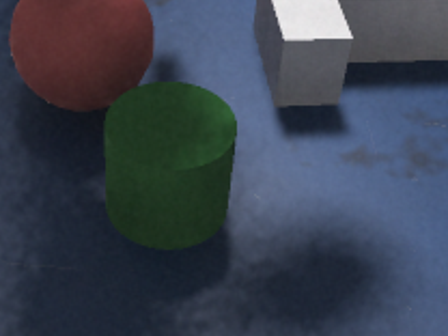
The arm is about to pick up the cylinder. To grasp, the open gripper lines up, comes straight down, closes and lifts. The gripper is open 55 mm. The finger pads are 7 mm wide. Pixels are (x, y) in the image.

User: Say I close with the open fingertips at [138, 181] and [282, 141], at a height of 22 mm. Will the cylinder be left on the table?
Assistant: Yes.
